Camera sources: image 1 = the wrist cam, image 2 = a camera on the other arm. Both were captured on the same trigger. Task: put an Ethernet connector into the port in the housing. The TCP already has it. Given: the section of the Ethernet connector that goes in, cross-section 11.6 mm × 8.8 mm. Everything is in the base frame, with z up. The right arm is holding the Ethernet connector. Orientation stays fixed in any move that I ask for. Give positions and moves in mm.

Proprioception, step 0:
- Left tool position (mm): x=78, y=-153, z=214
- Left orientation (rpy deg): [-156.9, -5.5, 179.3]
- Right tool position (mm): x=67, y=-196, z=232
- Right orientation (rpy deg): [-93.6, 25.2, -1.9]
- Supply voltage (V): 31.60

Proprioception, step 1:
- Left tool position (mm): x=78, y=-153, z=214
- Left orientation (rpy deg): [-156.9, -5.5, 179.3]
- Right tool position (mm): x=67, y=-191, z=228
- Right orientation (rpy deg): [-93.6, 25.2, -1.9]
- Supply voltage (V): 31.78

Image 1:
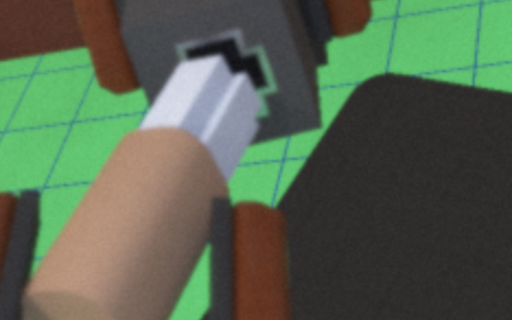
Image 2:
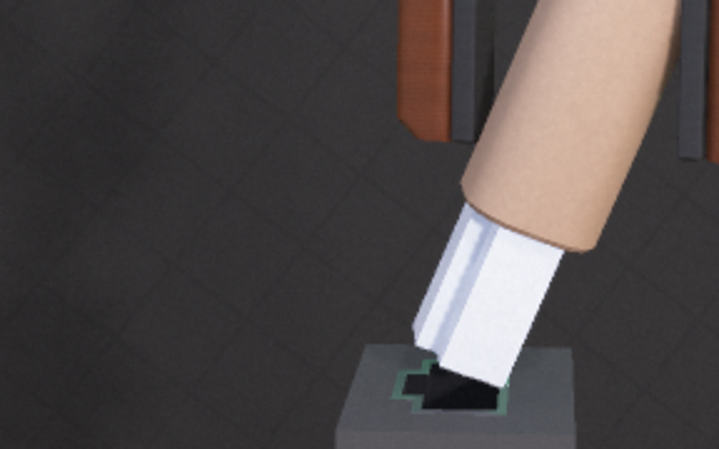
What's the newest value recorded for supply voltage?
31.78 V

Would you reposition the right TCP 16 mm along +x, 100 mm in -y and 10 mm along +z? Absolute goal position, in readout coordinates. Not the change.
x=83, y=-291, z=238
